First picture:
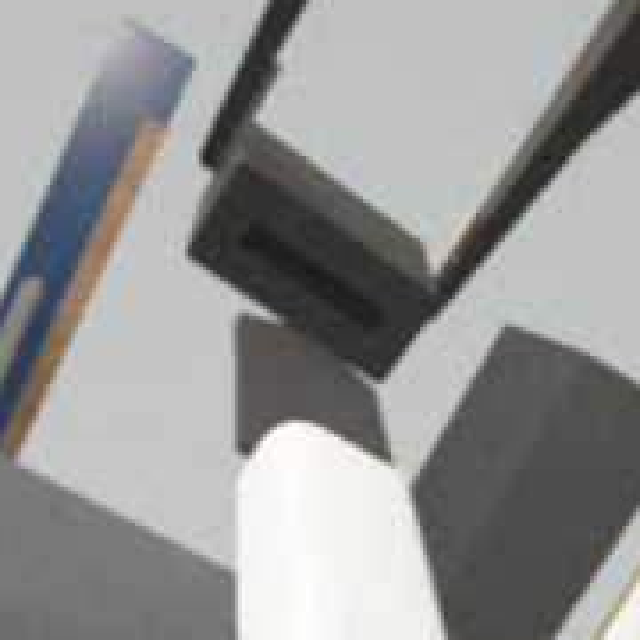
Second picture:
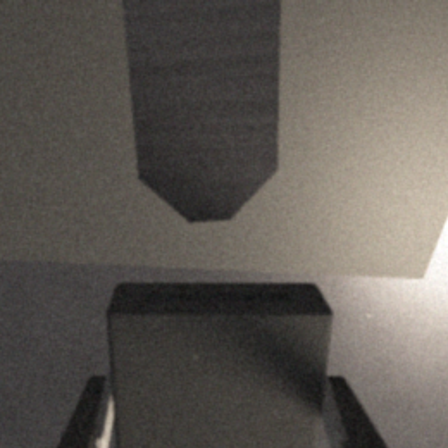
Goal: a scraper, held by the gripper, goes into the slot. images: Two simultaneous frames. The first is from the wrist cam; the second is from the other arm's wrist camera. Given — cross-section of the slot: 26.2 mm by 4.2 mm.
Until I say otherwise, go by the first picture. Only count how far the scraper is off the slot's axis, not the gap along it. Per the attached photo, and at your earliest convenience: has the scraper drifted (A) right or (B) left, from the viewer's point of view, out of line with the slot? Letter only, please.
B

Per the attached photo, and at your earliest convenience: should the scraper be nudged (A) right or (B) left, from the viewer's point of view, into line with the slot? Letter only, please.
A

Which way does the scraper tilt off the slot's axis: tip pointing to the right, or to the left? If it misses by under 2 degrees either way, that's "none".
Left

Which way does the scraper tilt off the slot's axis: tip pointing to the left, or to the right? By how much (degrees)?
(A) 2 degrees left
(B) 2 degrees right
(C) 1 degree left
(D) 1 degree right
A

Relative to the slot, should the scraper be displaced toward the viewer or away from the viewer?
Toward the viewer

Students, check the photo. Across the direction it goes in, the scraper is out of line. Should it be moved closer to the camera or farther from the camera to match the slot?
Closer

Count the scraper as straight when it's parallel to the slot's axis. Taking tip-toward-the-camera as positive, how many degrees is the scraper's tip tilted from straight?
2 degrees

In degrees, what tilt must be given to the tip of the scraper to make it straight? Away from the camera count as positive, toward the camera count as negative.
+2°

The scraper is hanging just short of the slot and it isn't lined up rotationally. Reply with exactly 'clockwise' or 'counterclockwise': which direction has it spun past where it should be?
counterclockwise

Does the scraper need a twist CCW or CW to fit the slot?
It needs a 3° twist CW.
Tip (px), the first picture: (303, 337)
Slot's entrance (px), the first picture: (314, 278)
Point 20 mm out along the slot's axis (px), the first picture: (315, 318)
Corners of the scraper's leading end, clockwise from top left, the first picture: (285, 323), (325, 346), (322, 352), (282, 329)
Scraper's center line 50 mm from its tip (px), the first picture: (322, 484)
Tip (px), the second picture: (209, 221)
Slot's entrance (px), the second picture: (218, 296)
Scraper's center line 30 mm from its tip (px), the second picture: (202, 22)
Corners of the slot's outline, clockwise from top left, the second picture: (146, 293), (288, 293), (291, 300), (145, 300)
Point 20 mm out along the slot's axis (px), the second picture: (221, 180)
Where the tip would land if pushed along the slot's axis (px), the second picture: (208, 287)
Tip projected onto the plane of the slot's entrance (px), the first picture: (303, 313)
